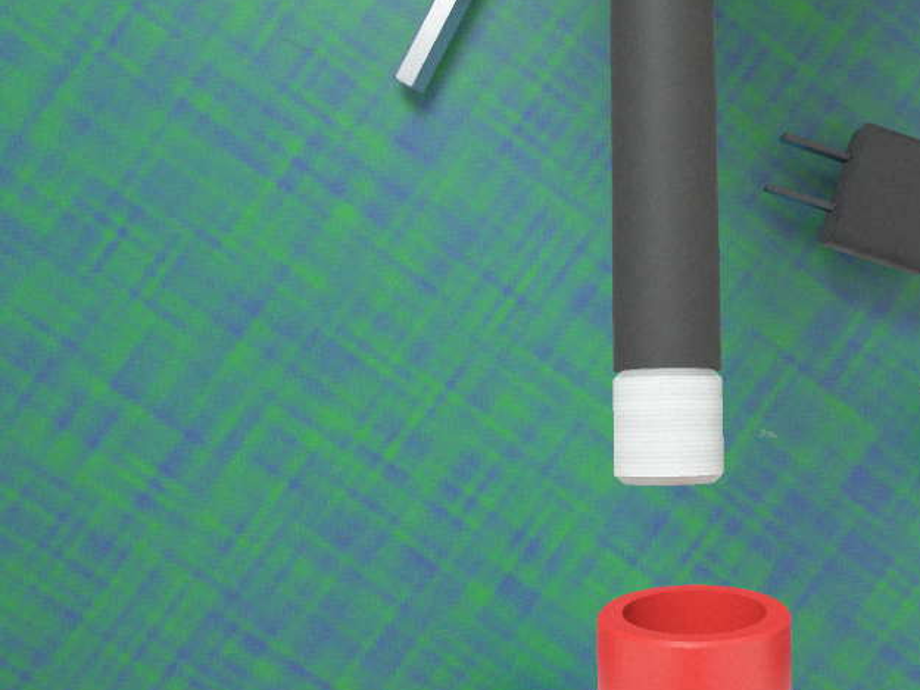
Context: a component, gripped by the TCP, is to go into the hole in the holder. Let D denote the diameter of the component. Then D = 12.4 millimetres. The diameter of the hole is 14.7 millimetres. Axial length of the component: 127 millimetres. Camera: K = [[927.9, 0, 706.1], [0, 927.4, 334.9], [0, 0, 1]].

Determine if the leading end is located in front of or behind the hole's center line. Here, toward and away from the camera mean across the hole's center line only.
Behind

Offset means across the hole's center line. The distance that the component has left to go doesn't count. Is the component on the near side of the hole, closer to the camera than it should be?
No

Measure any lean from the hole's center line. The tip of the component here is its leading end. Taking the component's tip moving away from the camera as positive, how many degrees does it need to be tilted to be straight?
6°

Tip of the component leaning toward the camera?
Yes

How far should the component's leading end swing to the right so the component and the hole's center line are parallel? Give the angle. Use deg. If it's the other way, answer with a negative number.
-1

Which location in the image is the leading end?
[669, 482]

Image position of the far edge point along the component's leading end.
[669, 479]

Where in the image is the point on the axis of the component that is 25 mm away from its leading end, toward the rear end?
[666, 264]

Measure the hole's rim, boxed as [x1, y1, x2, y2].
[622, 590, 766, 634]

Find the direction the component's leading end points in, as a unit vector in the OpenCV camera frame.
[0.02, 1.00, -0.09]

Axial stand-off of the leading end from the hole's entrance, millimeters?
11.2 mm

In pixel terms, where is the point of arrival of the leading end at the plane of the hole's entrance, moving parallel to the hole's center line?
[669, 580]

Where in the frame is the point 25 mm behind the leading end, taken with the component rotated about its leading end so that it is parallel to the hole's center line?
[668, 261]
